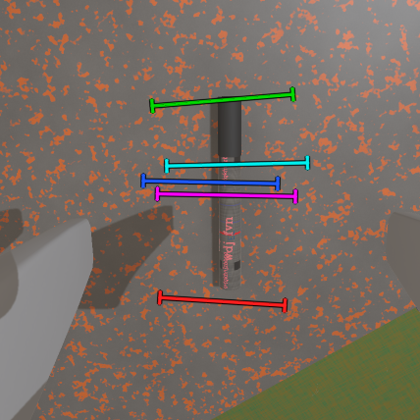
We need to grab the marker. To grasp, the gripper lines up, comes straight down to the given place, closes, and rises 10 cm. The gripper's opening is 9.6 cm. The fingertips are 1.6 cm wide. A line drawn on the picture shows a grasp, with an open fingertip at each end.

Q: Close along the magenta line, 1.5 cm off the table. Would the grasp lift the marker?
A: No.
